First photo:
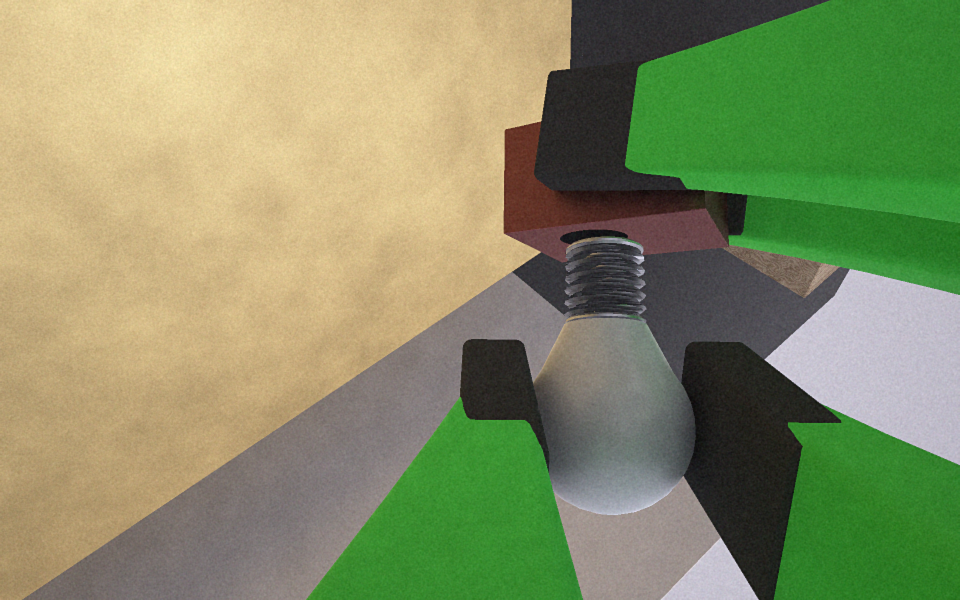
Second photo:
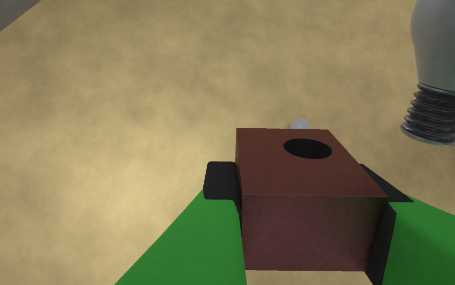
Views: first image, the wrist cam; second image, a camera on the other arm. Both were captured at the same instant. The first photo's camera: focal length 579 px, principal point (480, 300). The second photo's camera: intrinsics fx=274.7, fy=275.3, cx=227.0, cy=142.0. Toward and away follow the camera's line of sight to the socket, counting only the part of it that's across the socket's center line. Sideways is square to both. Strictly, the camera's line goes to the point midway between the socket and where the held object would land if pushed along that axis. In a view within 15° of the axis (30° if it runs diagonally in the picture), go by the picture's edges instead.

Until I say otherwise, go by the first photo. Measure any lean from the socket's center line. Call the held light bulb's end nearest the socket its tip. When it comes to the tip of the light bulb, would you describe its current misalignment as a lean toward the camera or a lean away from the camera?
Away

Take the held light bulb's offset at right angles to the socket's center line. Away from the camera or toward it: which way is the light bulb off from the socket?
toward

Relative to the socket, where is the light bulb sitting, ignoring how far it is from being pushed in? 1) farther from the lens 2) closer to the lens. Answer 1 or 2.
2

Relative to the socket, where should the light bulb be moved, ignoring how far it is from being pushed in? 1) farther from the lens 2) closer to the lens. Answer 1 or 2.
1

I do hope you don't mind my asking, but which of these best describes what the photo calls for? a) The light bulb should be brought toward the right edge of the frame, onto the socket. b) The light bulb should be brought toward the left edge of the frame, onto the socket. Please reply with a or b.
b

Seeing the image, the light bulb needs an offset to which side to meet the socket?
The left
